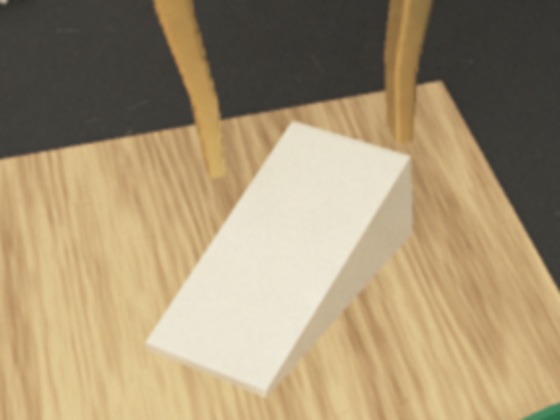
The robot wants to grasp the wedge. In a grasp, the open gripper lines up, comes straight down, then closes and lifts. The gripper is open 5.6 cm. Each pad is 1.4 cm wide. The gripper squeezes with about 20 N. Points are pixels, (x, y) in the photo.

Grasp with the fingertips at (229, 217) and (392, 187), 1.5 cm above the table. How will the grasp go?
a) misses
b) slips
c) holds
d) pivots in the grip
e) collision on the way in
e
